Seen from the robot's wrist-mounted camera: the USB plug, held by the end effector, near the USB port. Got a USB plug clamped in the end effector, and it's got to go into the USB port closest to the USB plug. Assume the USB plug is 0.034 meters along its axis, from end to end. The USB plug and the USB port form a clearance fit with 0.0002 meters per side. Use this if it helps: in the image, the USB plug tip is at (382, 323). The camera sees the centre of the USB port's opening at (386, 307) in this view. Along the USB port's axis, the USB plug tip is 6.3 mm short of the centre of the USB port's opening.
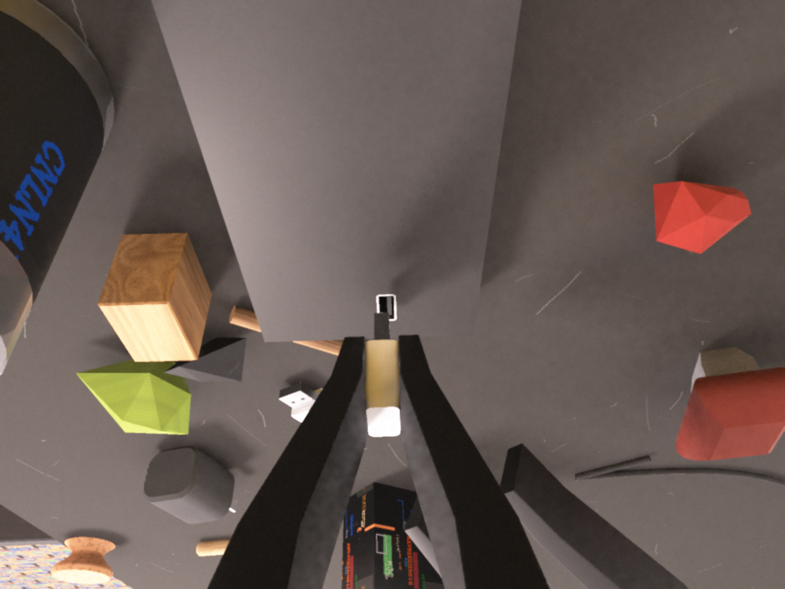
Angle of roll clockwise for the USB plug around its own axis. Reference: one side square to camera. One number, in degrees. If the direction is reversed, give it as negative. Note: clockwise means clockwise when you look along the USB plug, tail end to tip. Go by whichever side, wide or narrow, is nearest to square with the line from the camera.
-2
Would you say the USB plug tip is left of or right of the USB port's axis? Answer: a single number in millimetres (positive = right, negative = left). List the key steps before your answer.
Tip at (382, 323), USB port at (386, 307)
Gap along the axis ≈ 6.3 mm
Pushed straight in, it lands at (381, 307)
Its miss has a component of 4.7 px left
Scale that way ≈ 3.14 px/mm
Offset = 4.7 / 3.14 = 1.5 mm
=> -1.5
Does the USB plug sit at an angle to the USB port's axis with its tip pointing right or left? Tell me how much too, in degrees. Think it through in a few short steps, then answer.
Tip at (382, 323)
30 mm back along its center line: (383, 410)
If it were straight, that would be at (383, 410)
The difference has a component of 0.0 px left
At about 3.56 px/mm, that's 0.0 / 3.56 = 0.0 mm
Its tail end leans asin(0.0 / 30) = 0° that way
=> 0°
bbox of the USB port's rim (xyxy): [378, 295, 394, 319]
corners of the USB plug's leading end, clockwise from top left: (374, 312), (388, 311), (389, 334), (375, 335)
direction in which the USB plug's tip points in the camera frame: [-0.02, -0.78, 0.63]
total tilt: 0°
